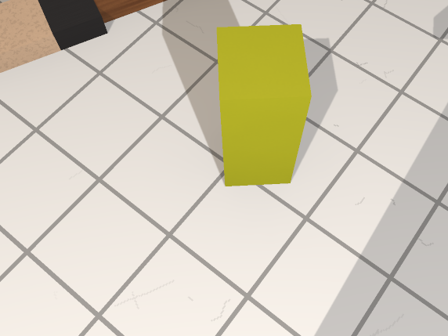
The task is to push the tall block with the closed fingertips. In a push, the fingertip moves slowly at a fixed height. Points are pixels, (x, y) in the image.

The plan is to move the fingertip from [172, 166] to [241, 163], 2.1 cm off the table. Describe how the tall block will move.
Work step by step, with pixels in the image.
In the image, it goes mostly right.
The center of mass is at [258, 115]. Projected to the push's height, it's at [257, 133].
The push's line passes below the center of mass.
Pushing right, below the center of mass, turns it counterclockwise.
Answer: It slides, and turns counterclockwise by about 30° (seen from above).
